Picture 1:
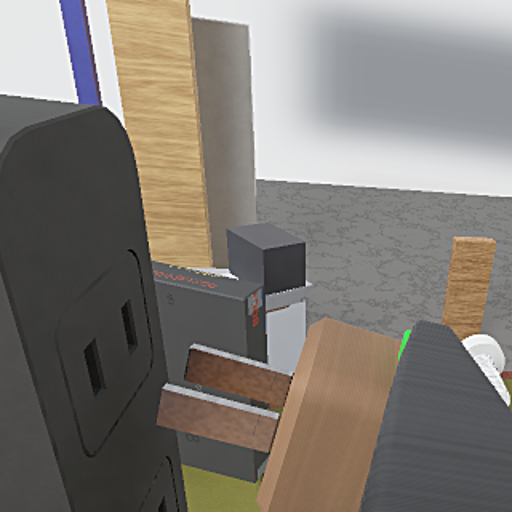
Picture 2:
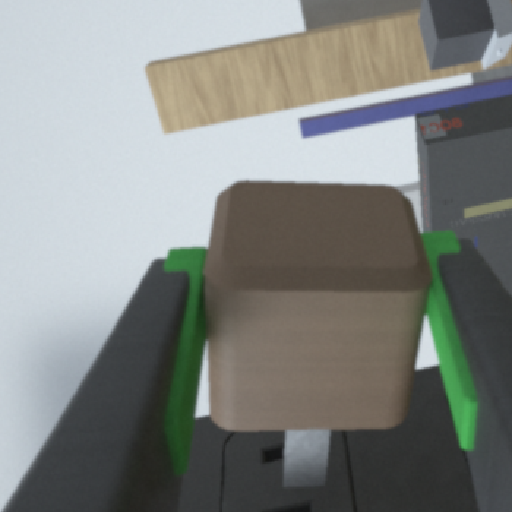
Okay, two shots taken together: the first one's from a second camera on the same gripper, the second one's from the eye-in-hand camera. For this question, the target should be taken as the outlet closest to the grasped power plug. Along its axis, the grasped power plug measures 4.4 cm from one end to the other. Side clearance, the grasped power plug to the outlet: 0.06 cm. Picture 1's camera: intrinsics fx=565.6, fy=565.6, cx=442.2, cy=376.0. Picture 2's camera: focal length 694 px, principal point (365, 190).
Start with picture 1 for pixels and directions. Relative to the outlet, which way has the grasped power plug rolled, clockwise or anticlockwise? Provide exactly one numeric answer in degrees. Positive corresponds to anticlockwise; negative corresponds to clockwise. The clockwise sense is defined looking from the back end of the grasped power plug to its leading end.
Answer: -2.7
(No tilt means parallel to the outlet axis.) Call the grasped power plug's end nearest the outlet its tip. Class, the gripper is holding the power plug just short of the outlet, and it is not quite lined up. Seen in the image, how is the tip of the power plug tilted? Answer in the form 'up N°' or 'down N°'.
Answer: up 13.1°
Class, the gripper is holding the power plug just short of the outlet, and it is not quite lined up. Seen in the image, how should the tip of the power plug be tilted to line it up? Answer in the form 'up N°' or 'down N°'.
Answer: down 13.1°
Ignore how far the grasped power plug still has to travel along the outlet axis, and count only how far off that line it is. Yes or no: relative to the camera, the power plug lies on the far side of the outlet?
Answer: Yes
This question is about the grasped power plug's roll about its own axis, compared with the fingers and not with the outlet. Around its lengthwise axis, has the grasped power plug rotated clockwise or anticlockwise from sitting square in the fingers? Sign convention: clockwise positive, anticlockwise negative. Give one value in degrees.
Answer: +0.1
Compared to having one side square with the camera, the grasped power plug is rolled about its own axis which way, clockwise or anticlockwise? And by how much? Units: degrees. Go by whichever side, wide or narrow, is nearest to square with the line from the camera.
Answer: Anticlockwise, 34.2°
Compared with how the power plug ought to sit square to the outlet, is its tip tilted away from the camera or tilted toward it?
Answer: Toward it
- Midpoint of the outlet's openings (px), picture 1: (113, 347)
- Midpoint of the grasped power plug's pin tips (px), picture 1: (173, 381)
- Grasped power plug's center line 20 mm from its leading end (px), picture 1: (305, 416)
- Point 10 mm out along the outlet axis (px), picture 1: (186, 352)
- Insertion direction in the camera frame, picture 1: [-0.99, -0.06, -0.15]
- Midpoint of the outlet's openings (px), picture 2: (285, 481)
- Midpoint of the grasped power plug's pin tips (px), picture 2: (303, 449)
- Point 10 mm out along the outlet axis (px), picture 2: (272, 441)
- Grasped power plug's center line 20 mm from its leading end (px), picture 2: (309, 358)
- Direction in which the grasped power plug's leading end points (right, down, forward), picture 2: [-0.09, 0.85, 0.51]
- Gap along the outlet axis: 8.1 mm
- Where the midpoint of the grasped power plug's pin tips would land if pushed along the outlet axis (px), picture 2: (312, 481)
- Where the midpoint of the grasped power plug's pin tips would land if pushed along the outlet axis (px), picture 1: (116, 378)
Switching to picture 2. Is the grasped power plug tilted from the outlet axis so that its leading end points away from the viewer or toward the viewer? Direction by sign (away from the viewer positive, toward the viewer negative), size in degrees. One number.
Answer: +5.2
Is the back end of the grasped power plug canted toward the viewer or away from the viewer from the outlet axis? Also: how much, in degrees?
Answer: Toward, 5.2°
